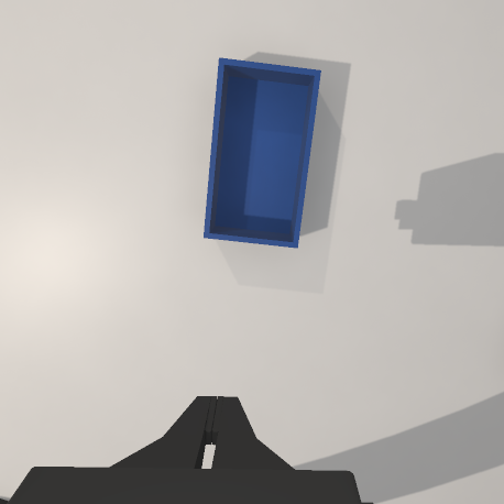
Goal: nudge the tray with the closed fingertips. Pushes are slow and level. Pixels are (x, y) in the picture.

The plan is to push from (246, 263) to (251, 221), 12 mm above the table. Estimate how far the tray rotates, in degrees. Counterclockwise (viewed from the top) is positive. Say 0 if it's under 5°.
0
